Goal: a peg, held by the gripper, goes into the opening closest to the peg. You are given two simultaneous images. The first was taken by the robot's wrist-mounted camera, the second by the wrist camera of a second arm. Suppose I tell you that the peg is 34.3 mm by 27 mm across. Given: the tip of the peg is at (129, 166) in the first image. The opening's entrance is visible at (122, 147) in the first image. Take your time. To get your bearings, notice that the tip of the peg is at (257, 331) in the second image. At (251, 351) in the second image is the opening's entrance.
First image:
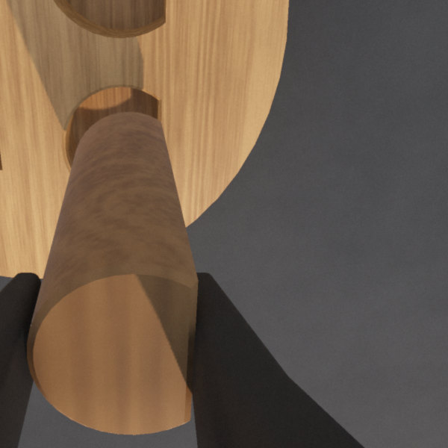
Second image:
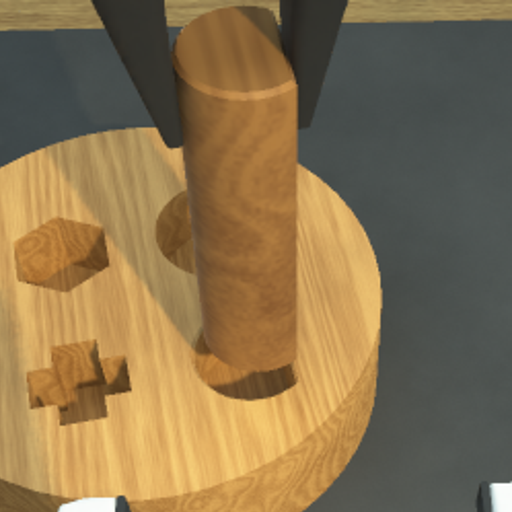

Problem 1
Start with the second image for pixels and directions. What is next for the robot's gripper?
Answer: Shift the peg 2.7 mm left and 2.2 mm away from the camera. Then push it straight in.

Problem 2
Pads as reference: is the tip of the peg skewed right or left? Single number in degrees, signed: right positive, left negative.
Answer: -2
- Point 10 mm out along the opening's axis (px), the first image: (121, 157)
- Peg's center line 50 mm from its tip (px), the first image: (130, 233)
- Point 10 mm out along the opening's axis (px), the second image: (249, 331)
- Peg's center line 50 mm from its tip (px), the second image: (251, 209)
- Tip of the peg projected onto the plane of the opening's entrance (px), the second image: (260, 355)
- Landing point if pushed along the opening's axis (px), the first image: (130, 155)
